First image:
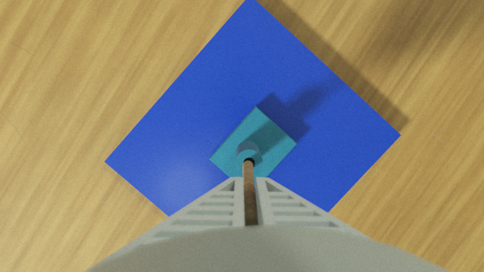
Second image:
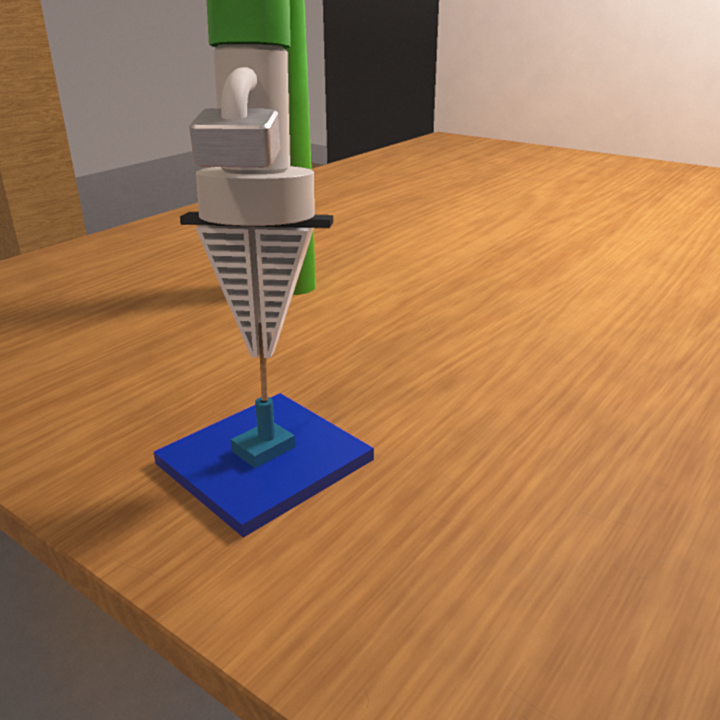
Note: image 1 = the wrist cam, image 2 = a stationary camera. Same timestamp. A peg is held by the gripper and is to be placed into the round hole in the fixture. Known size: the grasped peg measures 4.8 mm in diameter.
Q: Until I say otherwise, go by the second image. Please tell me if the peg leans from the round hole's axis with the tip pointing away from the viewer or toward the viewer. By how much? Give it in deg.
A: toward, 7.1 deg

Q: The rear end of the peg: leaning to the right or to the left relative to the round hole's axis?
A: right

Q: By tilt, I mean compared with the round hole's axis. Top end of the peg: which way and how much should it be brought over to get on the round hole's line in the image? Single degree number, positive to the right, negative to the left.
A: -2.1°

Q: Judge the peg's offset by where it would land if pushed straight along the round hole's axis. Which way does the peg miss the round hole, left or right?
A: right

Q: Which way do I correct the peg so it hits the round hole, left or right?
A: left

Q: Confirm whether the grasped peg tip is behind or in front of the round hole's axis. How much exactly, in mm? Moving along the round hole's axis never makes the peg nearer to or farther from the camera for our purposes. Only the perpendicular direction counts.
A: behind, 0.6 mm

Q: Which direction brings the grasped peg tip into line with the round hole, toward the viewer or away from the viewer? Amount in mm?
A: toward, 0.6 mm

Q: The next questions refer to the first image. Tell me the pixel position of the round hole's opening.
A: (249, 163)

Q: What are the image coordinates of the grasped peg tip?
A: (247, 165)

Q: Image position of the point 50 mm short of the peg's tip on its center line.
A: (250, 211)

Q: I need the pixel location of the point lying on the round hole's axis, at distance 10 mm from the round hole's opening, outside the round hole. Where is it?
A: (249, 167)

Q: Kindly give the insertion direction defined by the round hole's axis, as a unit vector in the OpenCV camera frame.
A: [-0.01, -0.11, 0.99]

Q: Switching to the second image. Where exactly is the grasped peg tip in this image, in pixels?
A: (264, 400)

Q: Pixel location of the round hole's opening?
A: (263, 401)

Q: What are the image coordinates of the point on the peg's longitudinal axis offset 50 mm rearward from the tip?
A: (262, 335)

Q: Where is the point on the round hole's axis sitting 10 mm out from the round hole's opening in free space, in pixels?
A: (262, 389)

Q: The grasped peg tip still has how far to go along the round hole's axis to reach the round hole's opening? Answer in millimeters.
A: 0.4 mm

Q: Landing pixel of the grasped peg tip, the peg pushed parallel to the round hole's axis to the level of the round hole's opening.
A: (264, 400)

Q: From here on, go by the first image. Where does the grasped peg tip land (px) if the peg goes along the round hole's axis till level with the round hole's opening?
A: (247, 165)
